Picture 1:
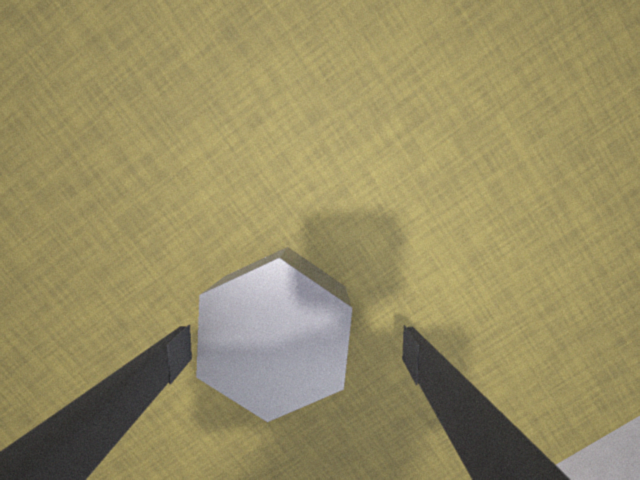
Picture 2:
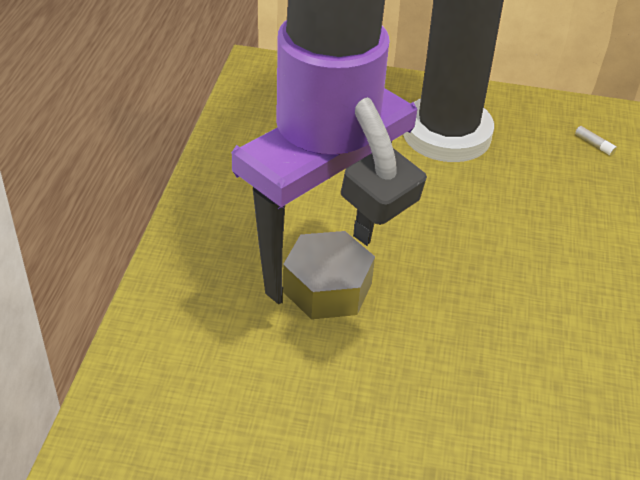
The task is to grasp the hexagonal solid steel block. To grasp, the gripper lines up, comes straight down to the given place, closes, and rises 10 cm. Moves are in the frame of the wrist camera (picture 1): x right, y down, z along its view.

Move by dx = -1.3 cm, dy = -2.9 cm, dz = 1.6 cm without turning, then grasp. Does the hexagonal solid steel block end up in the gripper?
No

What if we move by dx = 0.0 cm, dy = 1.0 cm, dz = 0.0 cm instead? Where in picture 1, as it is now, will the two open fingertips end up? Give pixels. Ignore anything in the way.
(191, 364) and (402, 364)

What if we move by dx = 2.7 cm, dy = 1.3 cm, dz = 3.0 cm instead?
(263, 345) and (434, 345)

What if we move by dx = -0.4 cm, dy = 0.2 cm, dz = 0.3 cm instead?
(186, 343) and (392, 344)

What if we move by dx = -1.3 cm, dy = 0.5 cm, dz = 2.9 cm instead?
(190, 332) and (363, 333)
